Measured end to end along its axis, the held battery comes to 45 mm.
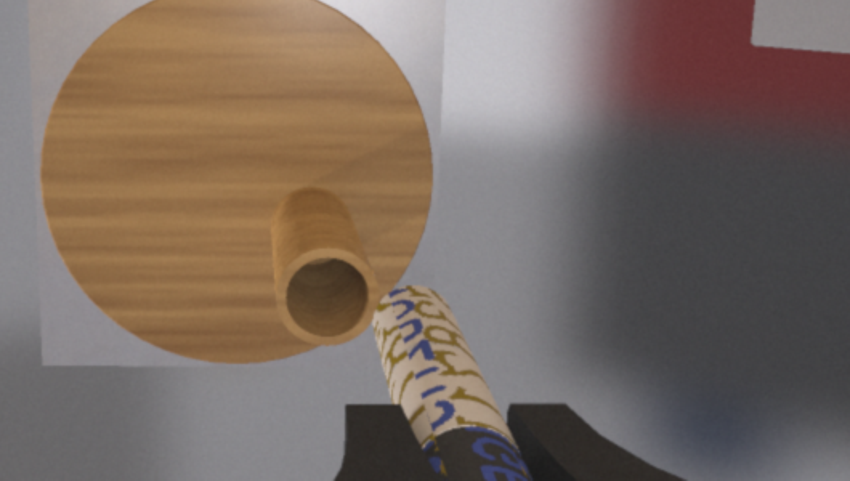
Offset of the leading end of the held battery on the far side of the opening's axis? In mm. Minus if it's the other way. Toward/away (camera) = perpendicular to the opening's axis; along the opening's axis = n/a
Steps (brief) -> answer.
Tip at [412, 321], opening at [327, 297]
Gap along the axis ≈ 6.3 mm
Pushed straight in, it lands at [403, 301]
Its miss has a component of 27.3 px to the far side
Scale that way ≈ 6.74 px/mm
Offset = 27.3 / 6.74 = 4.1 mm
Answer: +4.1

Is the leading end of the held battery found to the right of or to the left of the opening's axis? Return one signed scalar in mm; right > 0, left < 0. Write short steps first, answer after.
Tip at [412, 321], opening at [327, 297]
Gap along the axis ≈ 6.3 mm
Pushed straight in, it lands at [403, 301]
Its miss has a component of 70.6 px right
Scale that way ≈ 7.13 px/mm
Offset = 70.6 / 7.13 = 9.9 mm
Answer: +9.9

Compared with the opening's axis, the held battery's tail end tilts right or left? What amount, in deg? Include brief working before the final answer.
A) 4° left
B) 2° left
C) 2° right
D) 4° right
Tip at [412, 321]
30 mm back along its center line: [462, 460]
If it were straight, that would be at [472, 455]
The difference has a component of 11.1 px left
At about 10.43 px/mm, that's 11.1 / 10.43 = 1.1 mm
Its tail end leans asin(1.1 / 30) = 2° that way, so its tip points right
Answer: B

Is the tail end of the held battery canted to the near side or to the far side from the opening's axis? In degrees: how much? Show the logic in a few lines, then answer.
If it were straight, the held battery would be seen about 27° from end-on
It's seen about 27° from end-on
Its tail end leans 27 - 27 = 0°
Answer: 0°
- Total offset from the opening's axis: 10.7 mm
